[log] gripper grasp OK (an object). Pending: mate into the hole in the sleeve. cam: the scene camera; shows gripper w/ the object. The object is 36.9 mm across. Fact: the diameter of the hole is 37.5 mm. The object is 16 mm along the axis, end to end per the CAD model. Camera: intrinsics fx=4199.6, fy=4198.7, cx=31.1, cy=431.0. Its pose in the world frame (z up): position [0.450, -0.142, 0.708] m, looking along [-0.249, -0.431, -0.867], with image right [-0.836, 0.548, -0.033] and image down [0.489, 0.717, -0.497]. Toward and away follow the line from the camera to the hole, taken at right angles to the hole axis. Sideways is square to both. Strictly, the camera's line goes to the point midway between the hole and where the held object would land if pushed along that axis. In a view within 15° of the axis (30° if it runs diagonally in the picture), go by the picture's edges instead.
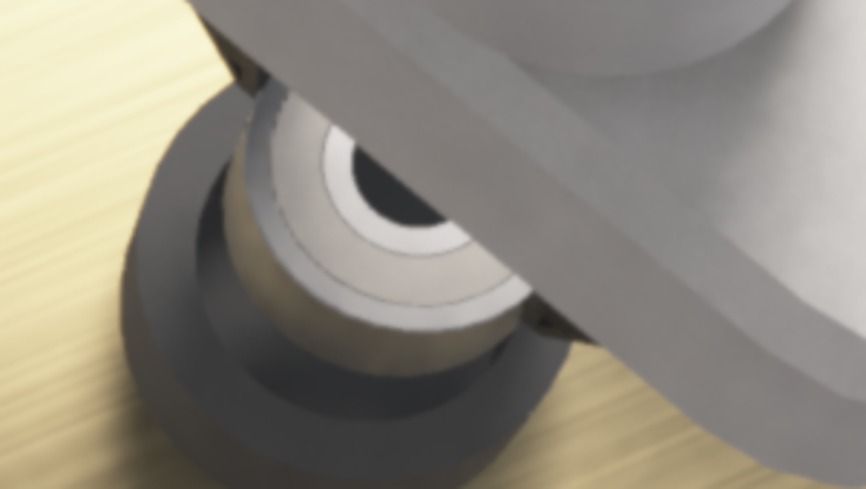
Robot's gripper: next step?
Move the object 2.7 mm toward the viewer. Then push it straight in.
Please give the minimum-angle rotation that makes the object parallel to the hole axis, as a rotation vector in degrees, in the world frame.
[0, 0, 0]
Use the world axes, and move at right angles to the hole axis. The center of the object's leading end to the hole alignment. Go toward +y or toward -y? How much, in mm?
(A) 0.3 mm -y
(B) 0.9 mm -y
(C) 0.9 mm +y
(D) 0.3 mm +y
C
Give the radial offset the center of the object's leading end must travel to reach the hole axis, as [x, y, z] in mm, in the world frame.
[2.5, 0.9, -0.3]
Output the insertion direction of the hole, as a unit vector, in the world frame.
[-0.04, -0.27, -0.96]
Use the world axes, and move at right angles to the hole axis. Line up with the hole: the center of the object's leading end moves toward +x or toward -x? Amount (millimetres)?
2.5 mm +x
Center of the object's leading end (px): (390, 215)
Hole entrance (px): (361, 260)
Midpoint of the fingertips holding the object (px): (401, 193)
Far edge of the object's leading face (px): (462, 78)
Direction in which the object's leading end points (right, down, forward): [-0.09, 0.27, 0.96]
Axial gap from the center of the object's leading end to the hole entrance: 9.6 mm
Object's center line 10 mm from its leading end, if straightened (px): (405, 186)
